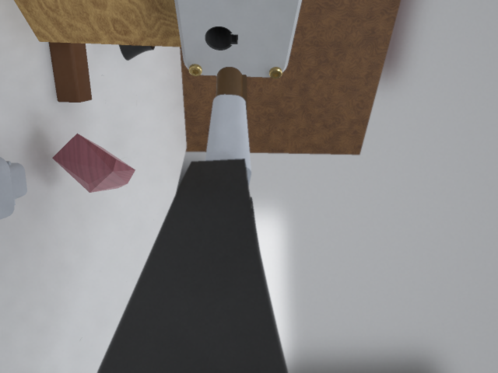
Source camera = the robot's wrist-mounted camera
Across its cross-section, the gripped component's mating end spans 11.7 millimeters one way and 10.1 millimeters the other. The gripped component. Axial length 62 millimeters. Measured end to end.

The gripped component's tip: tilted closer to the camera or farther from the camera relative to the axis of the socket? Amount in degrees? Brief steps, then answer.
If it were straight, the gripped component would be seen about 46° from end-on
It's seen about 44° from end-on
Its back end leans 46 - 44 = 2° closer to the camera, so its tip points farther from the camera
=> Farther, 2 degrees
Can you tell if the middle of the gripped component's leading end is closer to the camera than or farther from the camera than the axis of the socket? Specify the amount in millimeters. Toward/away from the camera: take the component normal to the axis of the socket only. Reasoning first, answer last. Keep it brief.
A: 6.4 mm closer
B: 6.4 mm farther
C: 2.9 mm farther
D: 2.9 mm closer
Tip at [229, 76], socket at [219, 38]
Gap along the axis ≈ 23.7 mm
Pushed straight in, it lands at [230, 33]
Its miss has a component of 5.6 px closer to the camera
Scale that way ≈ 1.95 px/mm
Offset = 5.6 / 1.95 = 2.9 mm
=> D
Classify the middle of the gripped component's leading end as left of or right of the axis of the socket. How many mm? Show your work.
Tip at [229, 76], socket at [219, 38]
Gap along the axis ≈ 23.7 mm
Pushed straight in, it lands at [230, 33]
Its miss has a component of 10.5 px right
Scale that way ≈ 2.34 px/mm
Offset = 10.5 / 2.34 = 4.5 mm
=> Right, 4.5 mm
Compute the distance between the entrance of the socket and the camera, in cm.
15.8 cm
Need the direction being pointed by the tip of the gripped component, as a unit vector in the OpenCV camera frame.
[-0.01, -0.89, 0.46]
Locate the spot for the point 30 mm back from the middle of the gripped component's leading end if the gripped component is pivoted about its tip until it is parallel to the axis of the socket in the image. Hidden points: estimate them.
[229, 140]
